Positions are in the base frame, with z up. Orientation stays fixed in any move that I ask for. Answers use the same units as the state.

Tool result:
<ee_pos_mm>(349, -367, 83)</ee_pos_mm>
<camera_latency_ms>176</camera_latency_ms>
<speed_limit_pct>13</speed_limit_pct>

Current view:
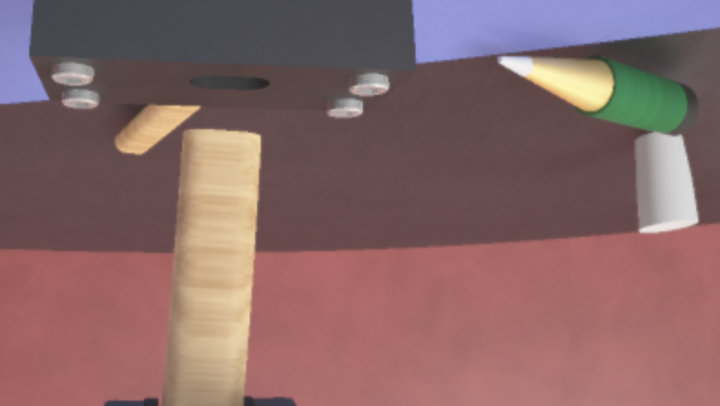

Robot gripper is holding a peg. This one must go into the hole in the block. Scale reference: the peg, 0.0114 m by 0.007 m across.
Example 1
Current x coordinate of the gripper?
349 mm
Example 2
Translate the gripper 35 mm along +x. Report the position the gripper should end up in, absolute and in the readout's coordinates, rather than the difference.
(384, -367, 83)
